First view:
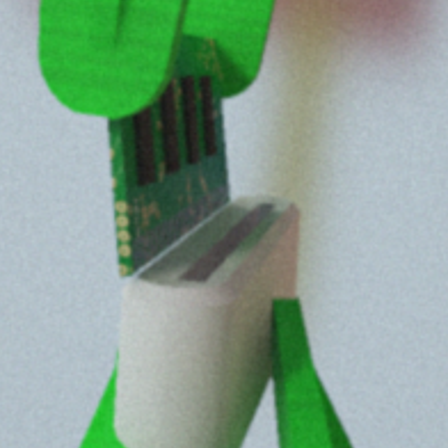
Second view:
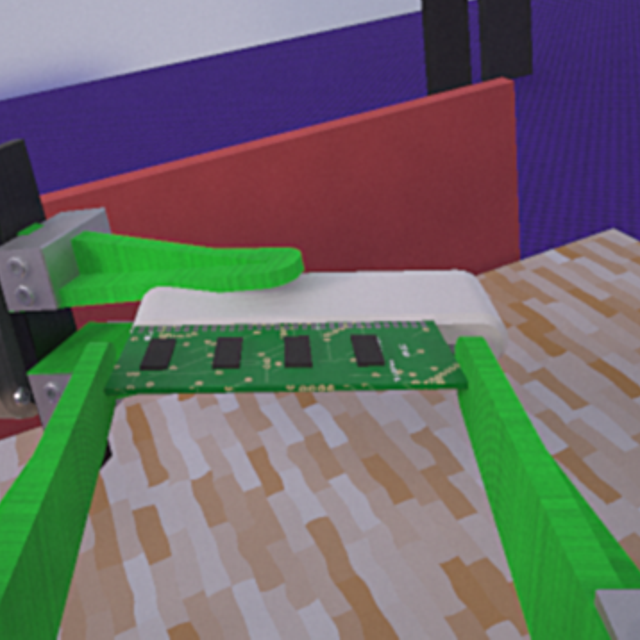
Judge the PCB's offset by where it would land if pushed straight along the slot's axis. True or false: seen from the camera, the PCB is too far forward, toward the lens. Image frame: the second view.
True

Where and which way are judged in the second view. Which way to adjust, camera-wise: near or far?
Far.

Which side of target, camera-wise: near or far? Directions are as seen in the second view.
Near.

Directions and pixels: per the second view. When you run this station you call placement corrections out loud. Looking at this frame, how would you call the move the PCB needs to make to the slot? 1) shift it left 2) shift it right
2

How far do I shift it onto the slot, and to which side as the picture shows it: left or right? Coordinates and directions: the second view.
4 mm to the right

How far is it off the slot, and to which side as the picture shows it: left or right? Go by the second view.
4 mm to the left

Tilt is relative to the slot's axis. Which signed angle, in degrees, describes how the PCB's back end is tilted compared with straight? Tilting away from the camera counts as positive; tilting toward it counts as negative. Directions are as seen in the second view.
-8°

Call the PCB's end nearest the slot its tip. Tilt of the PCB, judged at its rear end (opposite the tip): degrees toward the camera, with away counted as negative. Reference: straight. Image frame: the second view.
8°

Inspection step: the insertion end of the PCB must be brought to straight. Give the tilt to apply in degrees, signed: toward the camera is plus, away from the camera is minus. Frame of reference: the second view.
8°
